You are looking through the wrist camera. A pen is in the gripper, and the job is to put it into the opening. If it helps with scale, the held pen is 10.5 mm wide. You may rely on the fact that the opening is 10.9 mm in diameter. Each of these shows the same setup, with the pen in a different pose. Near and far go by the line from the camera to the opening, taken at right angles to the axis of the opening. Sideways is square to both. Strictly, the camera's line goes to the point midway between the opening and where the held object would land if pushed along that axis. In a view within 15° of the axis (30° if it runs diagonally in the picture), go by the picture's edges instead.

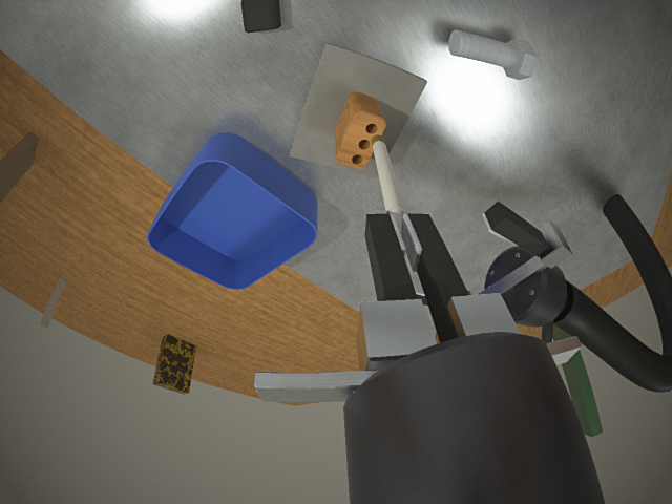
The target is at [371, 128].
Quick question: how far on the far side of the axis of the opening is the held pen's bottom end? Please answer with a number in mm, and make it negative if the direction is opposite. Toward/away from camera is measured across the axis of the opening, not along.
-3
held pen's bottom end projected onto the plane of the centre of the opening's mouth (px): [372, 125]
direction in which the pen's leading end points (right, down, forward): [-0.01, -0.77, 0.64]

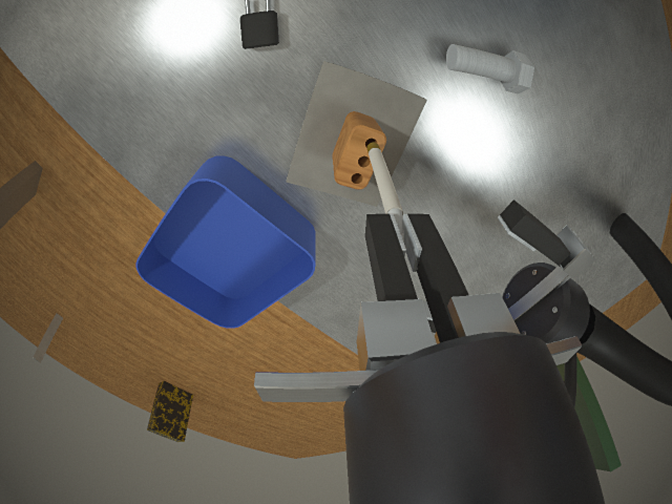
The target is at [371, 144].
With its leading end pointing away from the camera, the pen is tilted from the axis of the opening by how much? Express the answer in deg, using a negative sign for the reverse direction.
-6
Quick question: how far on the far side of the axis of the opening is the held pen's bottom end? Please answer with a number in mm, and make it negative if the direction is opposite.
0
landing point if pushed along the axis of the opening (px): [371, 144]
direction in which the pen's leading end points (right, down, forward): [-0.05, -0.72, 0.69]

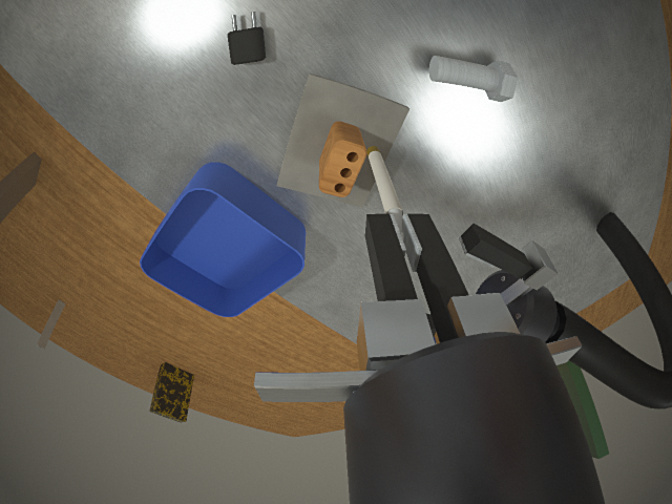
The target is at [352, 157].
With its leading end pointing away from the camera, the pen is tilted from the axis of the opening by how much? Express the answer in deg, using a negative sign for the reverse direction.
0
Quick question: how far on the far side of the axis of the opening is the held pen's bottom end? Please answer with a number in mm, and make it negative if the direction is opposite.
-11
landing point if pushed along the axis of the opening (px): [369, 141]
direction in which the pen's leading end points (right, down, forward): [-0.04, -0.70, 0.72]

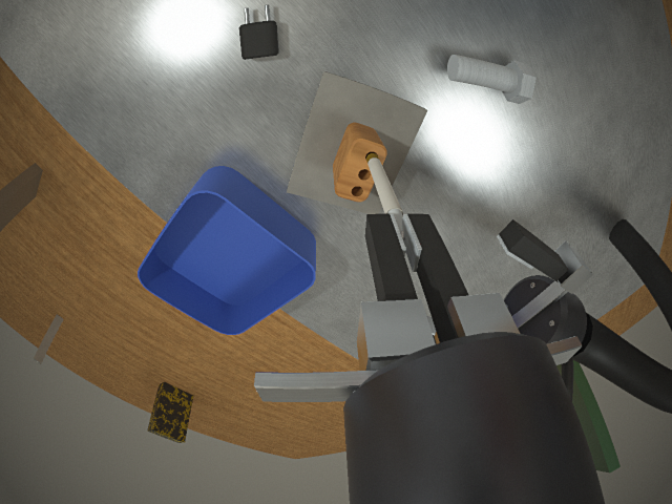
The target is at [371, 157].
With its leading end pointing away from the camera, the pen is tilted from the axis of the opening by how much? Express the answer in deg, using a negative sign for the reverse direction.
0
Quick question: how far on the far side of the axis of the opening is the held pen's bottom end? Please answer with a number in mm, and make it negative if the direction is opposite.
0
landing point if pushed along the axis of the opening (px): [371, 157]
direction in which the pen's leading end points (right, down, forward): [-0.04, -0.64, 0.77]

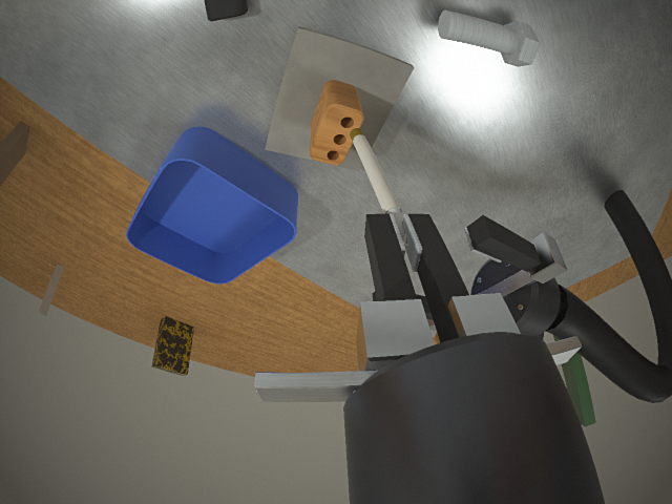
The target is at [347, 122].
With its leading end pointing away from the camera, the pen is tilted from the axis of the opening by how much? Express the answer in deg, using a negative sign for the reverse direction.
-2
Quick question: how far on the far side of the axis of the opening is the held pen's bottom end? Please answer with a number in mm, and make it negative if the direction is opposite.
5
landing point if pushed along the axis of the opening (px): [354, 127]
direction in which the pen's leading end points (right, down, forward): [-0.20, -0.80, 0.56]

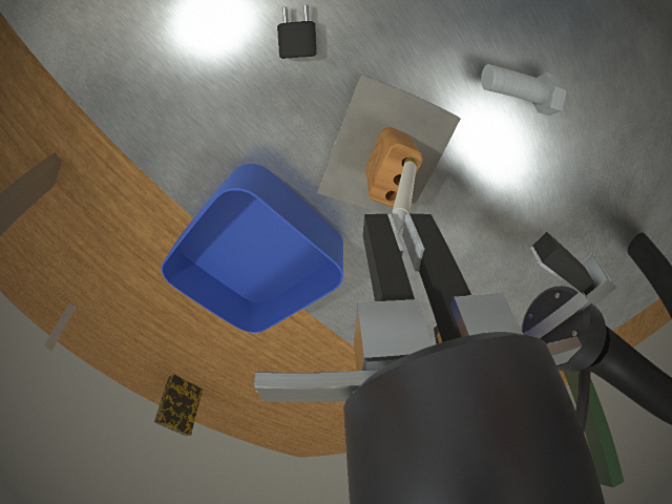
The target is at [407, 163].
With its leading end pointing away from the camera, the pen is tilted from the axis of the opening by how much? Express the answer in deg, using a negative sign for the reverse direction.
8
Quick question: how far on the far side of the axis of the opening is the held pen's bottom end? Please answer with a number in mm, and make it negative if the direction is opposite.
-1
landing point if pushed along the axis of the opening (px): [410, 160]
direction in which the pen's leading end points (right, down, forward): [0.28, -0.61, 0.74]
